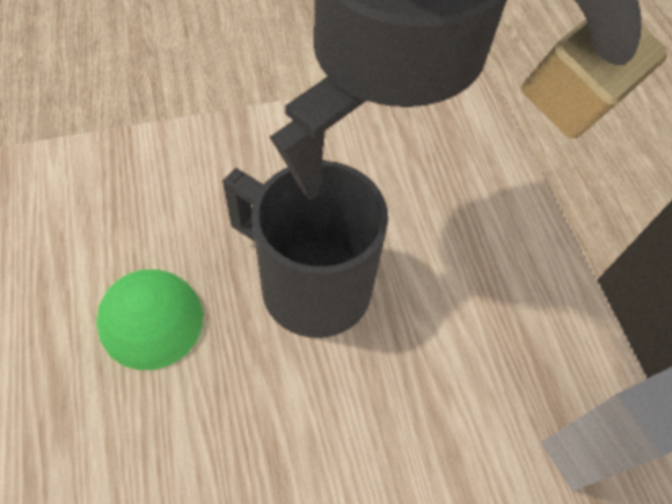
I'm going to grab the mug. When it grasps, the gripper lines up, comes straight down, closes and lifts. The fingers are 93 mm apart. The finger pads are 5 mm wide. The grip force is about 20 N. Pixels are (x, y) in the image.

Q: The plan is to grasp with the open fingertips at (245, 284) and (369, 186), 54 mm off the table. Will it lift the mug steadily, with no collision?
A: Yes.
